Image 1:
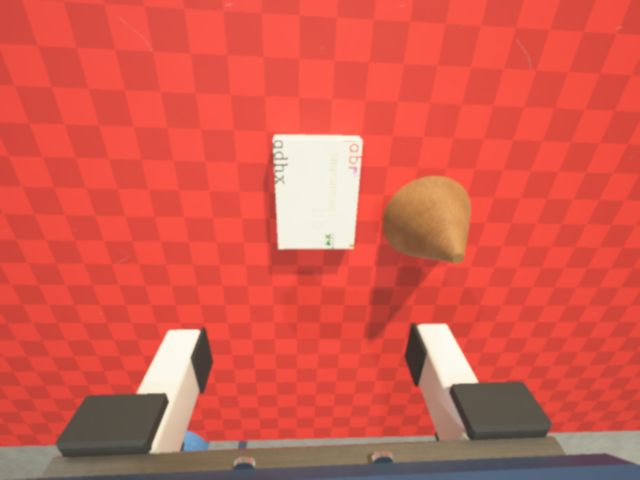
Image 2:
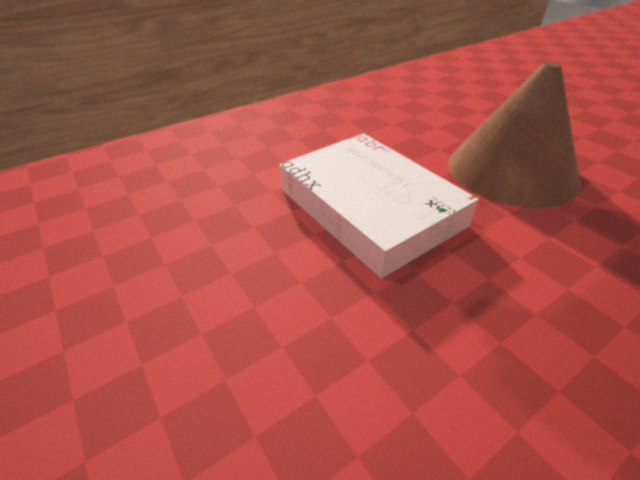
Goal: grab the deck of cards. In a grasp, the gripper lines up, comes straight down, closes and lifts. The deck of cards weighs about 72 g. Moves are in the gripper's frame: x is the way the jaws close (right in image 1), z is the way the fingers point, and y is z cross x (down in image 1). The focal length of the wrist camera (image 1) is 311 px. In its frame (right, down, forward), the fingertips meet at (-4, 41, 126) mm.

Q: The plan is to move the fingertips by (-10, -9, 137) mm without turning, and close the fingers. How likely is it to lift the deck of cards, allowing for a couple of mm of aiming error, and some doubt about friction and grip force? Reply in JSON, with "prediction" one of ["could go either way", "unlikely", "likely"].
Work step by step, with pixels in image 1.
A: Open fingertips: (242, 197) and (345, 196)
Their height above the table: 9 mm
Way in: a finger hits the deck of cards at (349, 188).
Answer: {"prediction": "unlikely"}
